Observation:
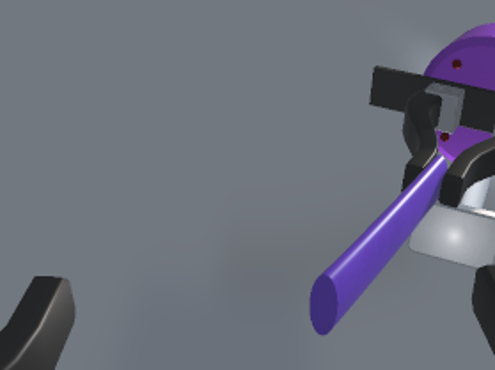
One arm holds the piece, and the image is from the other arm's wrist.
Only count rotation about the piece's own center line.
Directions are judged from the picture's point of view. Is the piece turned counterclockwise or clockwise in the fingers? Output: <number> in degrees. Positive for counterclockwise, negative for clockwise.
4
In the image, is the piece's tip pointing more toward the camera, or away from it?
Toward
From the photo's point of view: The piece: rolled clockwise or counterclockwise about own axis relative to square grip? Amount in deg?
4° counterclockwise
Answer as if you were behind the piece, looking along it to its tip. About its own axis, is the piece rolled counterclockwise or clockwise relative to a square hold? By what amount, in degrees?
4° clockwise
